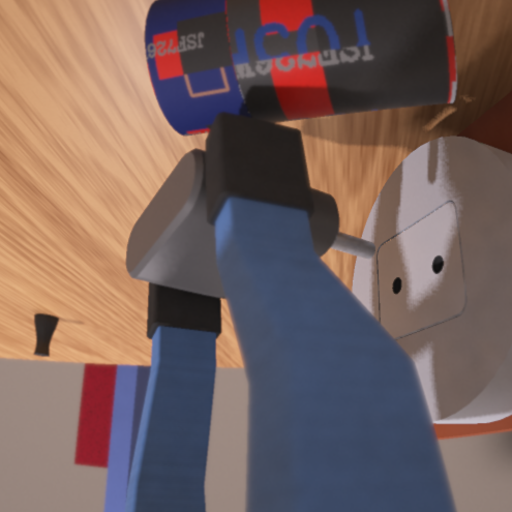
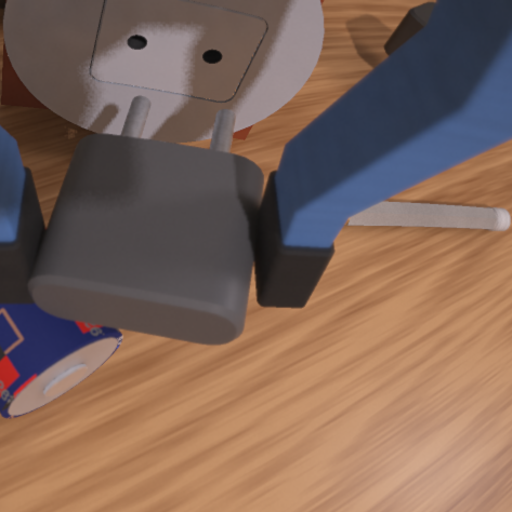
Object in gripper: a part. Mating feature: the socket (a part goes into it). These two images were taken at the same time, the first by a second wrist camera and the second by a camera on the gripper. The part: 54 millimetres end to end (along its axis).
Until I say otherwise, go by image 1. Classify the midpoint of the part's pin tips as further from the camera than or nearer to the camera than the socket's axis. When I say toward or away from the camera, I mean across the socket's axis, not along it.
further
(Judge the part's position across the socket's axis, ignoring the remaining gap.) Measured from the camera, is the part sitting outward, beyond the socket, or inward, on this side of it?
Outward
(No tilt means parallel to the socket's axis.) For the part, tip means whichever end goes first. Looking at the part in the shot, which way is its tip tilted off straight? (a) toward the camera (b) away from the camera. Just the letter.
b
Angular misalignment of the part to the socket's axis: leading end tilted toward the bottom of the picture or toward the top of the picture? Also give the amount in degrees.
5° down
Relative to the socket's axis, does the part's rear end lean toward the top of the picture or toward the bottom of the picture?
up
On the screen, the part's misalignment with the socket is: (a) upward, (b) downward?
(b) downward
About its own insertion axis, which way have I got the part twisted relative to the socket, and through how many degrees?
Counterclockwise, through 12 degrees.
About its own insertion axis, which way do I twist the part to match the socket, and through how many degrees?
Clockwise, through 12 degrees.
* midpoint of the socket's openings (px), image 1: [416, 275]
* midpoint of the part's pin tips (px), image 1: [346, 269]
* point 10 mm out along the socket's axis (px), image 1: [387, 270]
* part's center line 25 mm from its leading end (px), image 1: [267, 246]
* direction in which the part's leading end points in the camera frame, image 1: [0.90, 0.23, 0.38]
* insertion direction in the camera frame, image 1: [0.96, 0.16, 0.22]
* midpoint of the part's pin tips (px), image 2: [184, 107]
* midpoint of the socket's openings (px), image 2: [175, 49]
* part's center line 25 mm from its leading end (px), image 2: [163, 190]
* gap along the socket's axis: 22 mm
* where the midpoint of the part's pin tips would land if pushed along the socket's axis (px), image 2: [182, 47]
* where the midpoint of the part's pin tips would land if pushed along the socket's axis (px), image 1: [413, 280]
